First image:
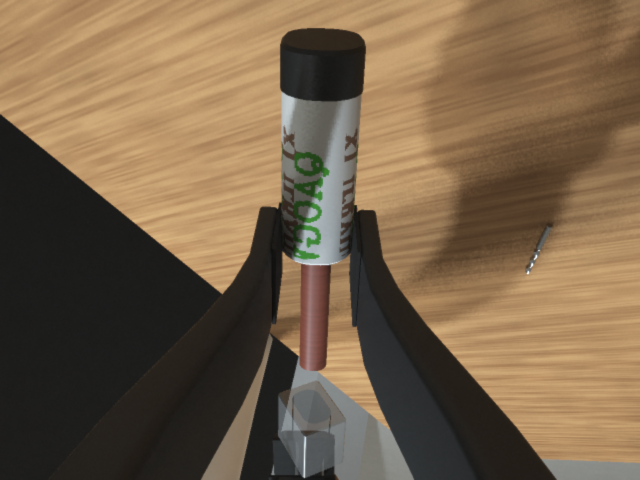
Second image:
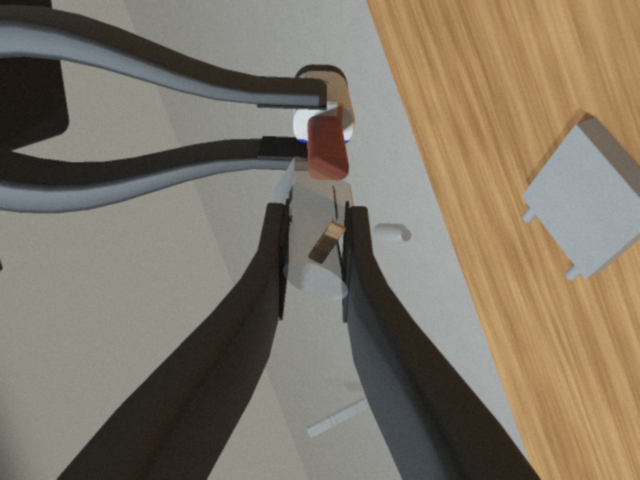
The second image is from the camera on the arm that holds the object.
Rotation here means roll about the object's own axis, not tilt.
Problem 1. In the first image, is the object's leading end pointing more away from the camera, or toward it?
toward
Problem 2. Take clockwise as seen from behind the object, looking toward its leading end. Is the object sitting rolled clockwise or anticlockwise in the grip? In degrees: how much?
28.2° clockwise
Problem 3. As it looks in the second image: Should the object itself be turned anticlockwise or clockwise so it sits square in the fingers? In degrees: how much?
28.2° anticlockwise
